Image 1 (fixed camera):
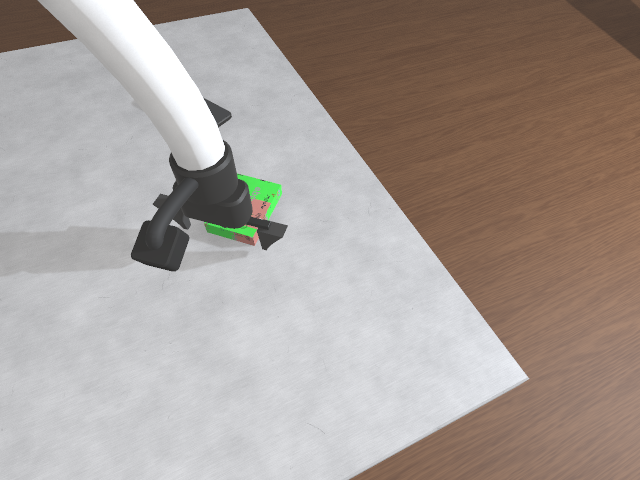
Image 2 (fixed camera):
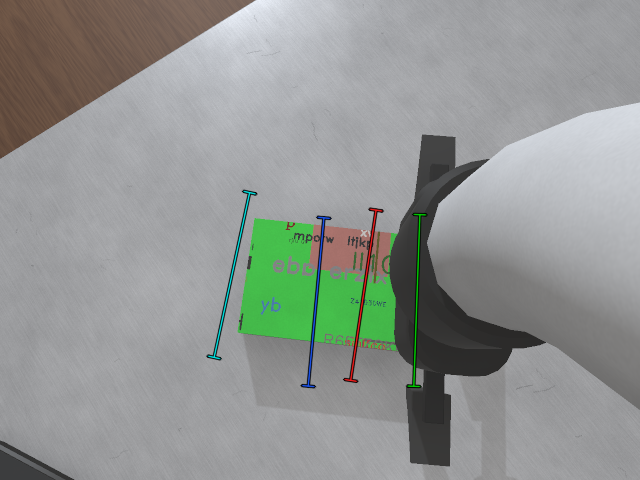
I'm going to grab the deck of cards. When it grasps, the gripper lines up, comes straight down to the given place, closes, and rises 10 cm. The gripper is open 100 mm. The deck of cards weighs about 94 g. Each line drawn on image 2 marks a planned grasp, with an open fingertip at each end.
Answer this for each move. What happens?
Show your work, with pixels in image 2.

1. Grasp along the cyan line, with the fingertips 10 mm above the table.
Open fingertips: [214, 357] and [249, 192]
Way in: clear.
Between the pads: nothing. They close 4 mm to the side of it.
Answer: The fingers miss it, and close on air.
